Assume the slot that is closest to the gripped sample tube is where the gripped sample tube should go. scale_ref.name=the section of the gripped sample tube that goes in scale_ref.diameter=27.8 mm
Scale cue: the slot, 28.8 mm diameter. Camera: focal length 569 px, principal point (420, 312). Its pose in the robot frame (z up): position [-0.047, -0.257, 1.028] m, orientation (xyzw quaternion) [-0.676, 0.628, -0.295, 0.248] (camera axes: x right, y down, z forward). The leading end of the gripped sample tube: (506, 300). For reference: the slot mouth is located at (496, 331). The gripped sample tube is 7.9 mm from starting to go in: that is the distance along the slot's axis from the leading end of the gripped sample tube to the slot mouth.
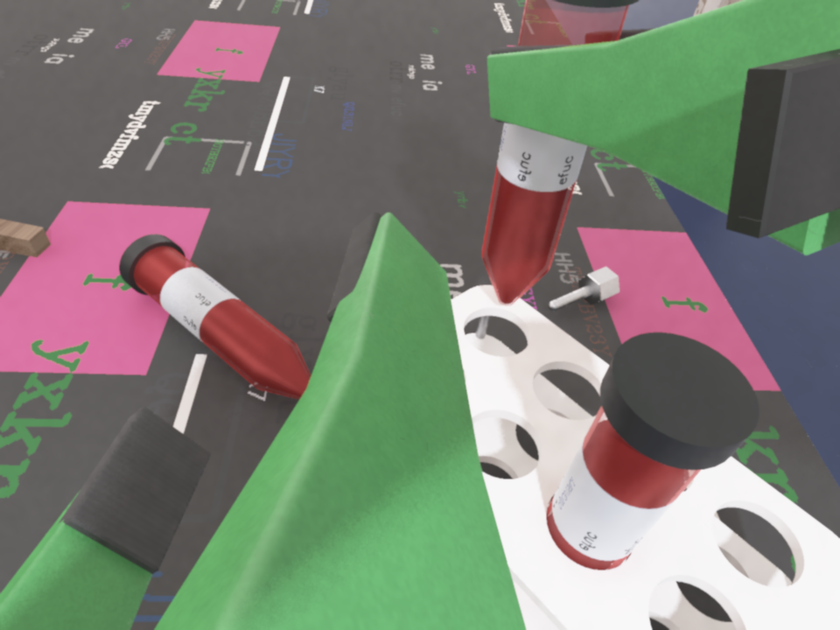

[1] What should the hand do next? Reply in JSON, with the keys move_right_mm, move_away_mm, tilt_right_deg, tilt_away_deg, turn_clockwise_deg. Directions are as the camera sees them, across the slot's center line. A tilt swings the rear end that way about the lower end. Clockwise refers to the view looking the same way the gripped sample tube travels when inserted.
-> {"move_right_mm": -0.4, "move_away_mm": -11.6, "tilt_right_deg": 1, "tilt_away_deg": 3, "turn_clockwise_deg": 0}

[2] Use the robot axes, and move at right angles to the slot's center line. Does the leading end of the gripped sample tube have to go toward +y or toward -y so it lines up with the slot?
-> +y

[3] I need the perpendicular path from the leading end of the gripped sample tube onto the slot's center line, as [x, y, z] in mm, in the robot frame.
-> [-11.2, 3.2, 0.0]

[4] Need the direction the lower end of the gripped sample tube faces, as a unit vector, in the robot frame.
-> [0.04, -0.03, -1.00]

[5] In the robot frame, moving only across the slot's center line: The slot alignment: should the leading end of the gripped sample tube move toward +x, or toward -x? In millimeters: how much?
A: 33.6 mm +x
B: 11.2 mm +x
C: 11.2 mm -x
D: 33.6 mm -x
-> C
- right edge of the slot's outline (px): (530, 340)
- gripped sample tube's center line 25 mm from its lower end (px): (516, 256)
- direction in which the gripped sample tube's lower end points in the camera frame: [-0.05, 0.68, 0.73]
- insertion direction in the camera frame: [-0.09, 0.71, 0.70]
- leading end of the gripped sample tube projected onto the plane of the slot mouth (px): (502, 313)
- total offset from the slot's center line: 11.6 mm
